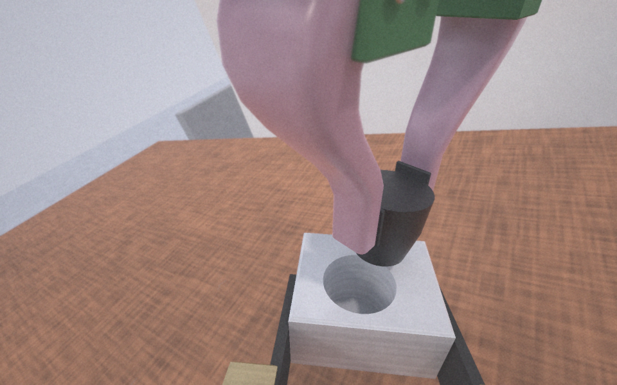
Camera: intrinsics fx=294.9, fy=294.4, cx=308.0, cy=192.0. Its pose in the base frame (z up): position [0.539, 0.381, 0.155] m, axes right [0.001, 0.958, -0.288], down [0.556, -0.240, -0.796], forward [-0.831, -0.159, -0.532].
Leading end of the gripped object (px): [378, 247]
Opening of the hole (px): [359, 281]
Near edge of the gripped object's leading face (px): [376, 265]
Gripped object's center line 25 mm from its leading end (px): [391, 190]
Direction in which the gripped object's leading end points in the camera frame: [-0.04, 0.85, 0.52]
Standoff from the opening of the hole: 6.7 mm
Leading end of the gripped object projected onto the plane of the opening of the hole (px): [376, 260]
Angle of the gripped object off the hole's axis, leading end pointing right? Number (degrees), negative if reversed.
-1
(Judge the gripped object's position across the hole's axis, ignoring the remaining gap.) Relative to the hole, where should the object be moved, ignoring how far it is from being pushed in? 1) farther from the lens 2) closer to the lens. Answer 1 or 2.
2
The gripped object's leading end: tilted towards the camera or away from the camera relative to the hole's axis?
Towards
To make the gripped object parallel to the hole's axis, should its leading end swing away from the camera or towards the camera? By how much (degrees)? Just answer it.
Away, 3°
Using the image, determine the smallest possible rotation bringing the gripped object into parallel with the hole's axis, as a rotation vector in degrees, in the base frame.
[2, 2, -1]
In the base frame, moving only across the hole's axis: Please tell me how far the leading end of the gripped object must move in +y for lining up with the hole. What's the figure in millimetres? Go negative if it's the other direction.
-7.7
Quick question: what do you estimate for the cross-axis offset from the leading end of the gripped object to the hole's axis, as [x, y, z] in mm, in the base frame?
[10.1, -7.7, 2.3]
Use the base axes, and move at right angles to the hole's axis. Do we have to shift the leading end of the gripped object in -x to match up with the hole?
No
